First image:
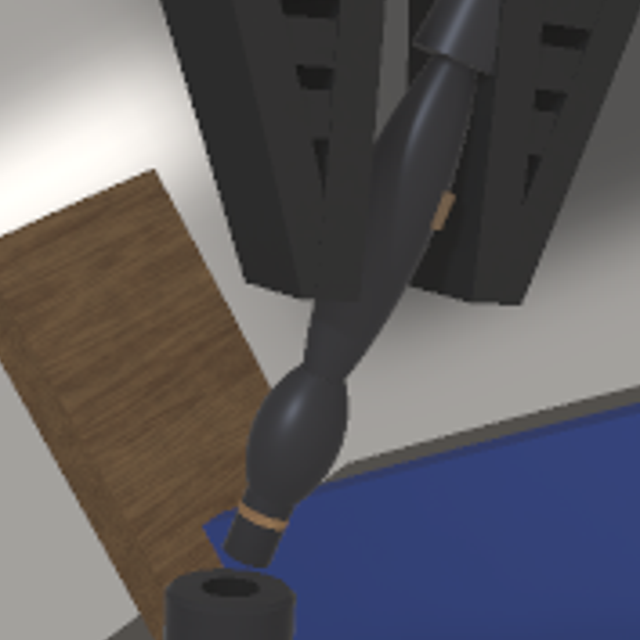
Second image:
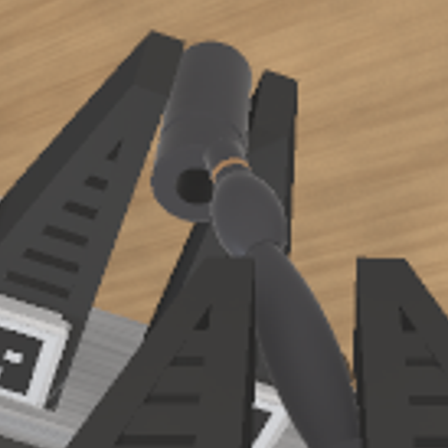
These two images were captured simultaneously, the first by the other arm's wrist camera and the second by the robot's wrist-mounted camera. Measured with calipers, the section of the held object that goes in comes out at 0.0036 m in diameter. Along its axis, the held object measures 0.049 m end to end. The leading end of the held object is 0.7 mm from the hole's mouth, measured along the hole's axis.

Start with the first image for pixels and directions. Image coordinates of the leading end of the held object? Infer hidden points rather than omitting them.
(245, 556)
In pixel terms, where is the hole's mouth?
(230, 587)
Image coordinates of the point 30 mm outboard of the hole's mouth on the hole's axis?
(249, 136)
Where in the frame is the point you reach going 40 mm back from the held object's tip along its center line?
(472, 23)
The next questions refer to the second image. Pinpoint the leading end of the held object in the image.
(222, 153)
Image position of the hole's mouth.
(196, 186)
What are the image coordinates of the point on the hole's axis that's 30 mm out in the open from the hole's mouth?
(168, 395)
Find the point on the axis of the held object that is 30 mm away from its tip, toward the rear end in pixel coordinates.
(317, 393)
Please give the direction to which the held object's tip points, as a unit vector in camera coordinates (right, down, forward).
[-0.26, -0.71, 0.65]
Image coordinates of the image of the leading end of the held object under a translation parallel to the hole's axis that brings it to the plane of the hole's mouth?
(223, 149)
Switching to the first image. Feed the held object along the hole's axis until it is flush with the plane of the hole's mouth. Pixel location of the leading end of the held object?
(245, 566)
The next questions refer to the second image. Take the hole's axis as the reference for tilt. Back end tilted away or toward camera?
away
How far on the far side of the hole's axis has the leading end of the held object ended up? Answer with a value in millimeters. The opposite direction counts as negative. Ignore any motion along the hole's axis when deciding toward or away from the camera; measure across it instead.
-4.4
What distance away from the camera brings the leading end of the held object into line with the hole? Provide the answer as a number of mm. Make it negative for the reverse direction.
4.4
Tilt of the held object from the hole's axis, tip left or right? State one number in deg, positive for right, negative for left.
-18
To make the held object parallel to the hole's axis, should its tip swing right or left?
right
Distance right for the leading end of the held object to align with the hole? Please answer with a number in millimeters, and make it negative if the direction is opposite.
-2.0
